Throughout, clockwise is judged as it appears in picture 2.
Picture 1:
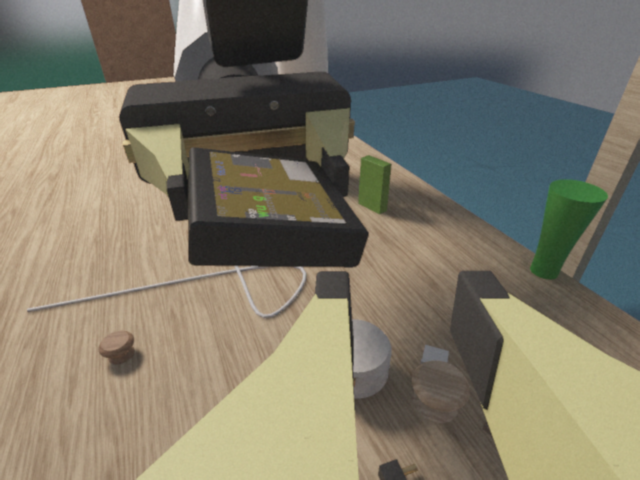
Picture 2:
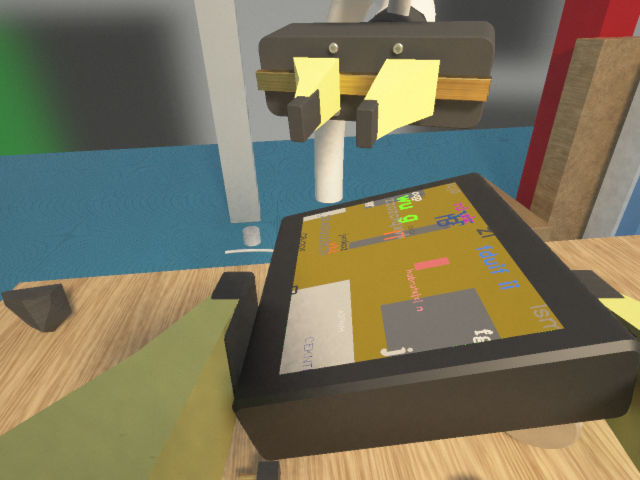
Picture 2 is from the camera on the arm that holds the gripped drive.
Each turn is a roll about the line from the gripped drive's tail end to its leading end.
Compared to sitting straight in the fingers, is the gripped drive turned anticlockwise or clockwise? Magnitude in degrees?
anticlockwise, 14°
